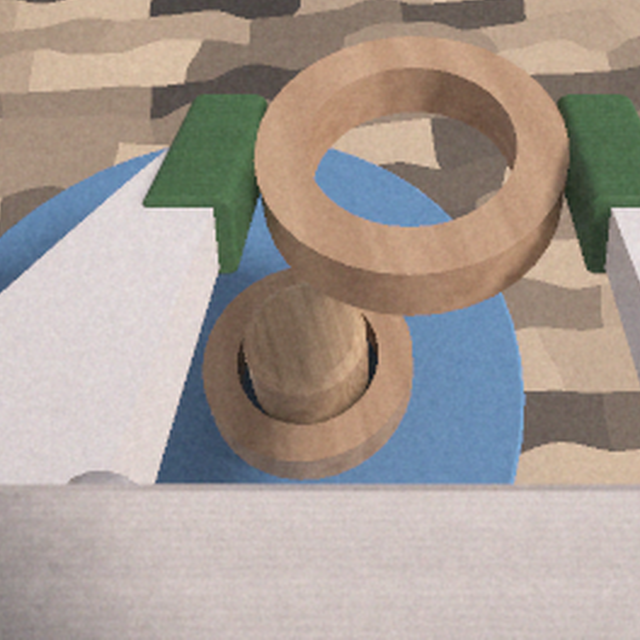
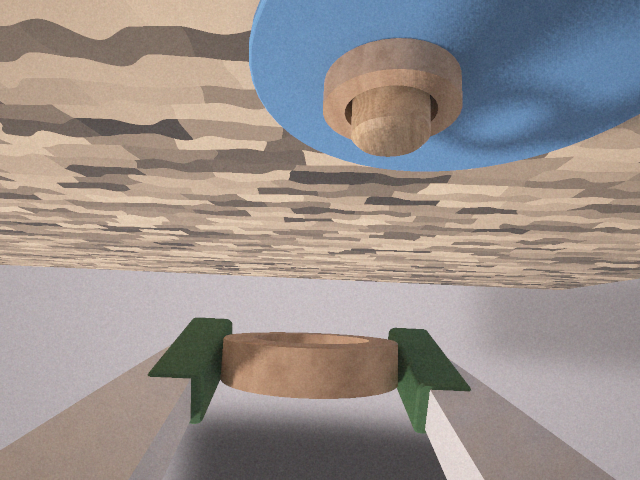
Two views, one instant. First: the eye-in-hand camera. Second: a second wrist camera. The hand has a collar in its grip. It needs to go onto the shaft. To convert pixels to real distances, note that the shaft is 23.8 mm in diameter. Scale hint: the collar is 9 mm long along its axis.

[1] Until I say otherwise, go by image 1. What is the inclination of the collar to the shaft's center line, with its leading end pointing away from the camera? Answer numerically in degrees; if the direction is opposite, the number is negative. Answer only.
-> -2.0

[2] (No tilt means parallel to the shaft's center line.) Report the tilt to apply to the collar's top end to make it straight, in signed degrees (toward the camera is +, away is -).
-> +2.0°

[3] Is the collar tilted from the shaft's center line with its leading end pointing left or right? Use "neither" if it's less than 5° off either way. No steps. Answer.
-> neither

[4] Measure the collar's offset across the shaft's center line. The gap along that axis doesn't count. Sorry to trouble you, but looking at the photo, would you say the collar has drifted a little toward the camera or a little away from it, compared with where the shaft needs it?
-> toward

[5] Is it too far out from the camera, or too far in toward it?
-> Too far in toward the camera, 11.2 mm.
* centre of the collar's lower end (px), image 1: (412,184)
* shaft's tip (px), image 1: (304,331)
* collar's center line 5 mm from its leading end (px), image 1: (412,162)
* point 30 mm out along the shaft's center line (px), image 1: (289,245)
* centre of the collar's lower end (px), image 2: (311,338)
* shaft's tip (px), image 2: (389,142)
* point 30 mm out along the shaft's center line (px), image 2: (388,238)
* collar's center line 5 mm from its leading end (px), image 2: (310,359)
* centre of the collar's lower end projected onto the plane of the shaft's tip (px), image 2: (322,123)
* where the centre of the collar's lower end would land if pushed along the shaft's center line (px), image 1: (412,373)

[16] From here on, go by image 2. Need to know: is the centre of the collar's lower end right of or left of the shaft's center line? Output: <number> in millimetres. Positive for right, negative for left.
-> -19.7

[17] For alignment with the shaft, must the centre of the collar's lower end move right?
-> yes
